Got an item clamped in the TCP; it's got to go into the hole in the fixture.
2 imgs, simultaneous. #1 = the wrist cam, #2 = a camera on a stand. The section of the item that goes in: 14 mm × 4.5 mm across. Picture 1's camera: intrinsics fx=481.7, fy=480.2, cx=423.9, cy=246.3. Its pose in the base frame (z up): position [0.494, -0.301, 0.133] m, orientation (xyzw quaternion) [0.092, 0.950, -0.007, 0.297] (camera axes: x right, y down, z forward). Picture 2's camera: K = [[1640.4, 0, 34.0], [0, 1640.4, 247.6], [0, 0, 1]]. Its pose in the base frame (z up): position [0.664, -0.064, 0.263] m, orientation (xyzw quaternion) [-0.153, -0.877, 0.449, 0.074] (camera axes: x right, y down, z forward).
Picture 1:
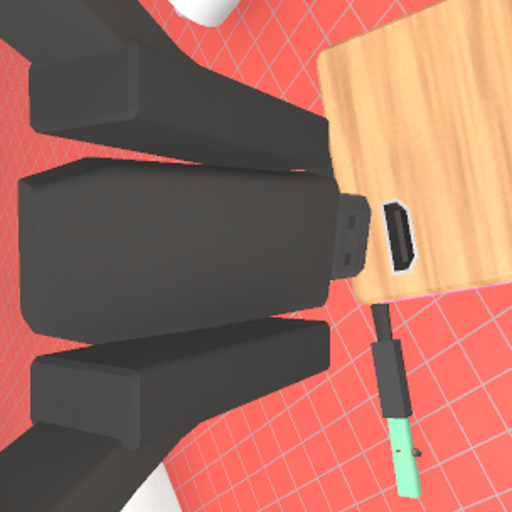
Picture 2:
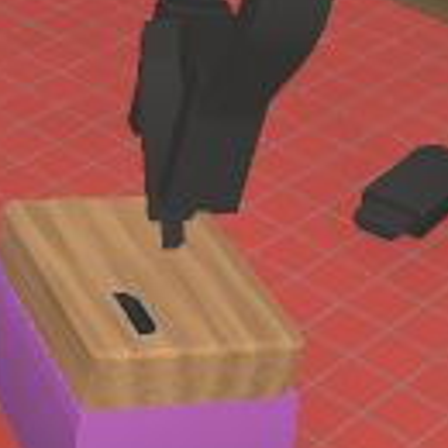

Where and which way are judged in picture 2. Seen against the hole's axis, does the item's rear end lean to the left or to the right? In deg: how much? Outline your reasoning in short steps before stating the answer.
Tip at (174, 229)
30 mm back along its center line: (165, 104)
If it were straight, that would be at (209, 98)
The difference has a component of 41.0 px to the left
At about 5.23 px/mm, that's 41.0 / 5.23 = 7.8 mm
Its rear end leans asin(7.8 / 30) = 15° that way, so its tip points to the right
=> left, 15°

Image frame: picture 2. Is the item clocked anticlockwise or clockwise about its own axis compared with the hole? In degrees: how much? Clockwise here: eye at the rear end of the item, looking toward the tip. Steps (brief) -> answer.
Across its tip, its midline runs from (162, 229) to (185, 228)
Matched to the hole, that would run from (163, 232) to (184, 225)
So it's rolled about 24° clockwise
=> clockwise, 24°

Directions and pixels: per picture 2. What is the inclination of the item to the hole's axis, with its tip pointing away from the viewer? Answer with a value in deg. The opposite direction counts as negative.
9
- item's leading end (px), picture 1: (360, 236)
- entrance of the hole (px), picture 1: (399, 235)
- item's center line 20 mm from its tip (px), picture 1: (251, 242)
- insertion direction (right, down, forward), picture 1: [0.39, 0.00, 0.92]
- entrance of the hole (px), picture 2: (136, 313)
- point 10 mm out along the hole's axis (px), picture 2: (147, 273)
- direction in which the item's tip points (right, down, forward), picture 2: [0.11, 0.78, 0.61]
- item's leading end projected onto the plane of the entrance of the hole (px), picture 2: (150, 315)
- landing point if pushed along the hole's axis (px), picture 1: (412, 238)
